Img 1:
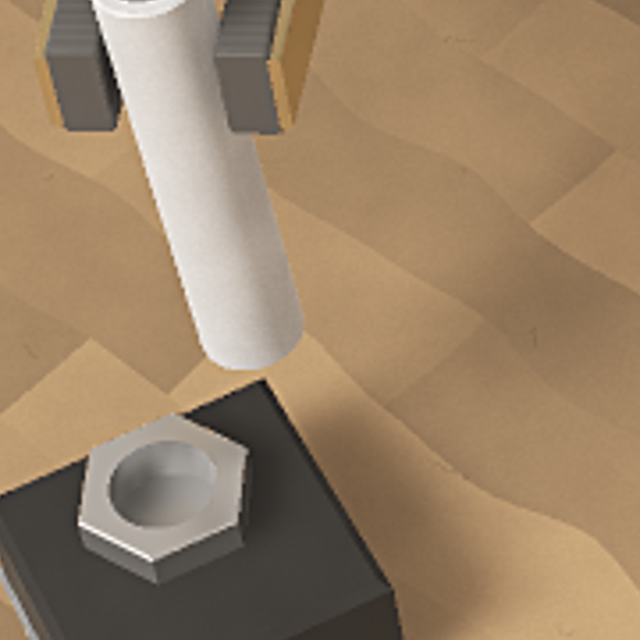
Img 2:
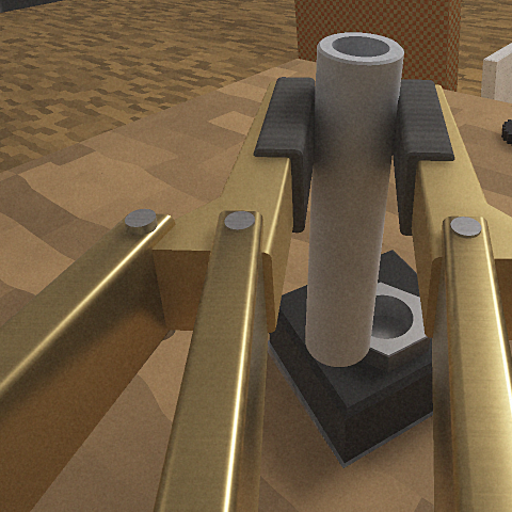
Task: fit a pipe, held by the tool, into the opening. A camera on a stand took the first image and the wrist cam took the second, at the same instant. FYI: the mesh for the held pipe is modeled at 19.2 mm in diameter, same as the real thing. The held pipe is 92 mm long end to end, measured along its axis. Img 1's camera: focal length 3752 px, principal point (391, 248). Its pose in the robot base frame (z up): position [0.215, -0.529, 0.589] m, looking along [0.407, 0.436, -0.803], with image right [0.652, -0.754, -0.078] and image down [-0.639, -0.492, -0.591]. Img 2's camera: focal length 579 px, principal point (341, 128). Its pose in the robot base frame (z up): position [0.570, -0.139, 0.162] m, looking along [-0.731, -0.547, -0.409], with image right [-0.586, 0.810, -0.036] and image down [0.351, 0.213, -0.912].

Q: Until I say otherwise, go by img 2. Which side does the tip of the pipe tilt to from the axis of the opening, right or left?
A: left
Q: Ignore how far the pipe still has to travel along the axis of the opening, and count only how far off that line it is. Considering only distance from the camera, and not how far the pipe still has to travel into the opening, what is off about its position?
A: It is too close to the camera
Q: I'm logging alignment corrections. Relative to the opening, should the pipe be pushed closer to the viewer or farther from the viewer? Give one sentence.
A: It should be pushed farther from the viewer.
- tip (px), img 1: (252, 329)
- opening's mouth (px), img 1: (162, 484)
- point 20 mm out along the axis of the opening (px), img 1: (144, 416)
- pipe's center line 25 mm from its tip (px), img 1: (225, 239)
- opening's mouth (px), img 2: (384, 316)
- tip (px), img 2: (337, 339)
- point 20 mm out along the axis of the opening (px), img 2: (387, 271)
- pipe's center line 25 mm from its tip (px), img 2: (342, 275)
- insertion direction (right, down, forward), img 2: [-0.01, 0.88, 0.48]
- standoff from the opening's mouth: 15 mm
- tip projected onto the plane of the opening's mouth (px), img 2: (337, 374)
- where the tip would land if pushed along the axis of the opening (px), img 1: (264, 381)
